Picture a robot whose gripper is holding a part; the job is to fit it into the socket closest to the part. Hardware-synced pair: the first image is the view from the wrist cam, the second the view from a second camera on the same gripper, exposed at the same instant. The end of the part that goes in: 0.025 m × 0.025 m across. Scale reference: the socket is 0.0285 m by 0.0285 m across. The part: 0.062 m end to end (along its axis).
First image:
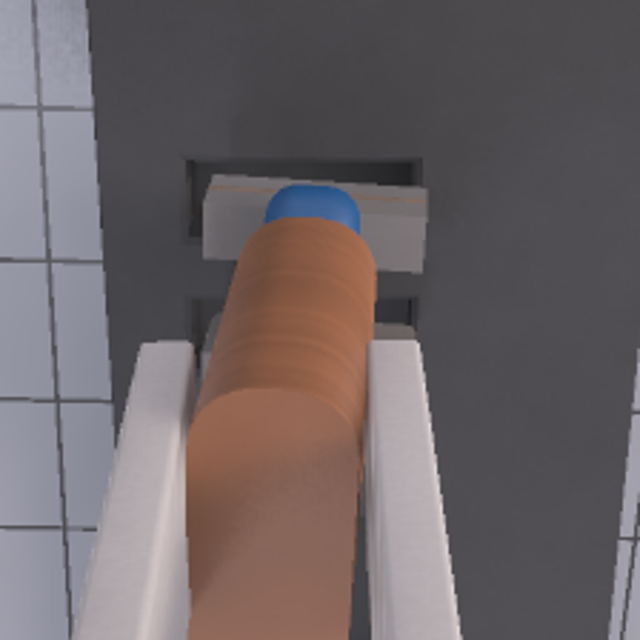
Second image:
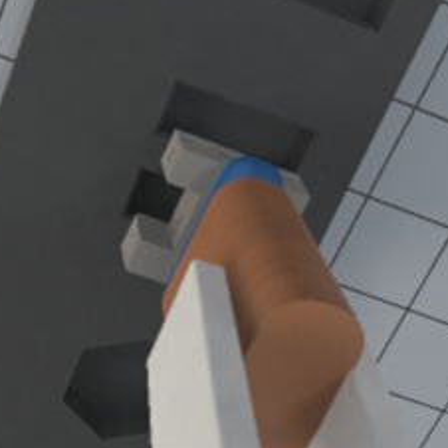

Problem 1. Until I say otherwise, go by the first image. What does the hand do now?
Swing the part's back end 4 degrees right, pivoting on its tip. Turn it 2 degrees counterclockwise, as seen from its back end. Move the part 2 mm left and 3 mm away from the camera. Then guide it straight in.
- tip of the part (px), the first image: (316, 276)
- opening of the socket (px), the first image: (301, 270)
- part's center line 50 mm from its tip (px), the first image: (281, 480)
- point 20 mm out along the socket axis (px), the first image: (299, 336)
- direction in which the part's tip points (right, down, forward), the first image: [0.06, -0.48, 0.88]
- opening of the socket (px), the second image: (219, 175)
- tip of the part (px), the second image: (208, 208)
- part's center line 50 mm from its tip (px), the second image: (261, 352)
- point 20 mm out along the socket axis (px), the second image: (230, 216)
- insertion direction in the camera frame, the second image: [-0.04, -0.42, 0.90]
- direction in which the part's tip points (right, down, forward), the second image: [-0.11, -0.44, 0.89]
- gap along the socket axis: 10 mm
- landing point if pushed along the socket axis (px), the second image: (203, 187)
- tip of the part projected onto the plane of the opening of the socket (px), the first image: (316, 245)
